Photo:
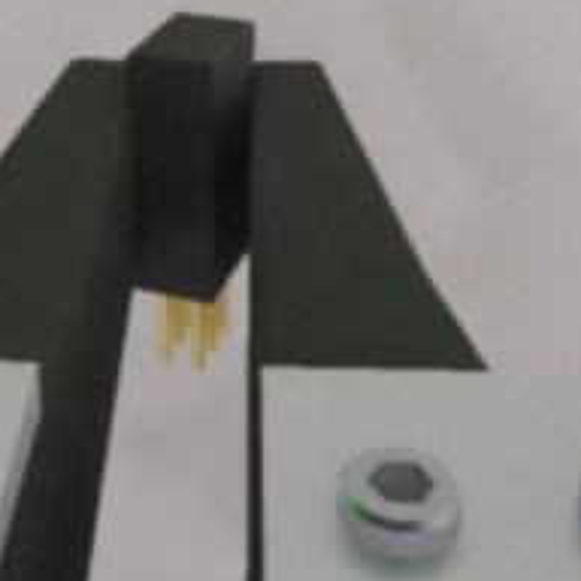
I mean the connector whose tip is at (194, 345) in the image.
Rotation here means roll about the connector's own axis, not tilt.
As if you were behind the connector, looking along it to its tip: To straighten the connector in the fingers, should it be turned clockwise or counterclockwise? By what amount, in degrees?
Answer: 18.7 degrees counterclockwise
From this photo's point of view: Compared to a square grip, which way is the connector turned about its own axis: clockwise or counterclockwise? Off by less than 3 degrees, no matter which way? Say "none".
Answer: Clockwise
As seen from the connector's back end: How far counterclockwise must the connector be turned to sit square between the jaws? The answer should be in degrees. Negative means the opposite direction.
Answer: +18.7
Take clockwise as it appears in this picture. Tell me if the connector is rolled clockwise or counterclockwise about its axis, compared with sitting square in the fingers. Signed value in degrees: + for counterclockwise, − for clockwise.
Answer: -18.7
